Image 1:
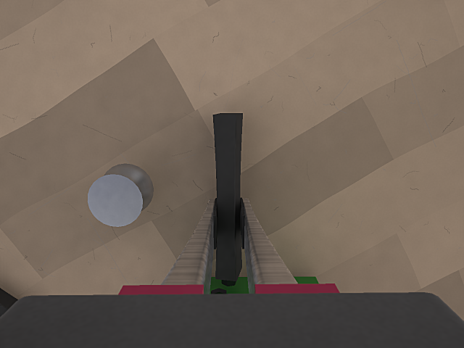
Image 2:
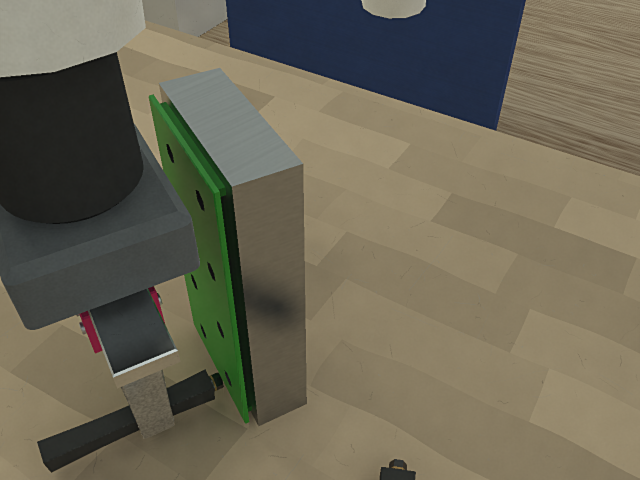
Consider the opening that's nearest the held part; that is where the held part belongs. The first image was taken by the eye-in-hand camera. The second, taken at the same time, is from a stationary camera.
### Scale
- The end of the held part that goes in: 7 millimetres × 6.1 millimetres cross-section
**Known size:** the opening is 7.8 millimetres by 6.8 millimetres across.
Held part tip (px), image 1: (229, 282)
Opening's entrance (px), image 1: (218, 293)
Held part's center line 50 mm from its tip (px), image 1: (228, 173)
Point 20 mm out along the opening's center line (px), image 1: (218, 250)
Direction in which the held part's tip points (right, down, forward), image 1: [0.00, 0.97, 0.22]
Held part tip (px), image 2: (221, 379)
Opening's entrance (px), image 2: (228, 378)
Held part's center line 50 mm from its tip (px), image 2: (105, 430)
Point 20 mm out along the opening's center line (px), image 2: (182, 398)
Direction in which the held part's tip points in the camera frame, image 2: [0.88, -0.34, 0.34]
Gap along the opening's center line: 2 mm
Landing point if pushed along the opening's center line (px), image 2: (225, 377)
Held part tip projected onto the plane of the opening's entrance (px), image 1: (229, 286)

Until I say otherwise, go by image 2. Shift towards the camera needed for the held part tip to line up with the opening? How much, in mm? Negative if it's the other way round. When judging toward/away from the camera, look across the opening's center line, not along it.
7

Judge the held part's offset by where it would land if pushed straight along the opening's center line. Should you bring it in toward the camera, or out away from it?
In toward the camera

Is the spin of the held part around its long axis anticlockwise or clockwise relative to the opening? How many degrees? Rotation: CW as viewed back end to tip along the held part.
Clockwise, 13 deg

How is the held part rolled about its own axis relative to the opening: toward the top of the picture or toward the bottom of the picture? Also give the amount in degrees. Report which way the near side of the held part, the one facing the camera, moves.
Down, 13 deg

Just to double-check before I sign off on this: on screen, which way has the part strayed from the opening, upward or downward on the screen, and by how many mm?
Upward, 1 mm

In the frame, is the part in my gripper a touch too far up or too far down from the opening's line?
up

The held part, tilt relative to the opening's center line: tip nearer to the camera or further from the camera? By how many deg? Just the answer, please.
0 deg
